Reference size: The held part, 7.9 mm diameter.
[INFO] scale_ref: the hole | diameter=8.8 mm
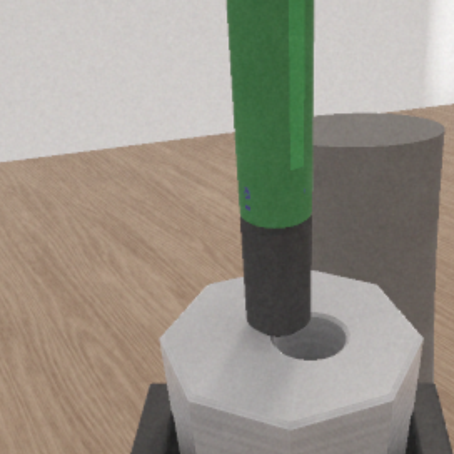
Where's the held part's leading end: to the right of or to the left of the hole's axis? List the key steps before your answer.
Leading end at [278, 322], hole at [310, 335]
Gap along the axis ≈ 0.2 mm
Pushed straight in, it lands at [278, 323]
Its miss has a component of 31.2 px to the left
Scale that way ≈ 8.22 px/mm
Offset = 31.2 / 8.22 = 3.8 mm
Final answer: Left
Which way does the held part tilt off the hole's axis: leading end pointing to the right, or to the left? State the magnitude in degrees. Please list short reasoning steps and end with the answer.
Leading end at [278, 322]
30 mm back along its center line: [271, 58]
If it were straight, that would be at [271, 58]
The difference has a component of 0.0 px to the right
At about 10.65 px/mm, that's 0.0 / 10.65 = 0.0 mm
Its back end leans asin(0.0 / 30) = 0° that way
Final answer: 0°
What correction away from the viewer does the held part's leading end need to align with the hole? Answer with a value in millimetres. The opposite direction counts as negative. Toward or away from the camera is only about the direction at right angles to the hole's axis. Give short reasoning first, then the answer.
Leading end at [278, 322], hole at [310, 335]
Gap along the axis ≈ 0.2 mm
Pushed straight in, it lands at [278, 323]
Its miss has a component of 12.3 px away from the viewer
Scale that way ≈ 4.93 px/mm
Offset = 12.3 / 4.93 = 2.5 mm
Final answer: -2.5
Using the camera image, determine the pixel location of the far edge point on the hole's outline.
[309, 314]
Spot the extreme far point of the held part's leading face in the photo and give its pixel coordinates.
[279, 308]
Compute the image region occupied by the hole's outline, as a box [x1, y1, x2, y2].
[273, 314, 346, 357]
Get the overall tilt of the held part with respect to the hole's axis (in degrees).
0°
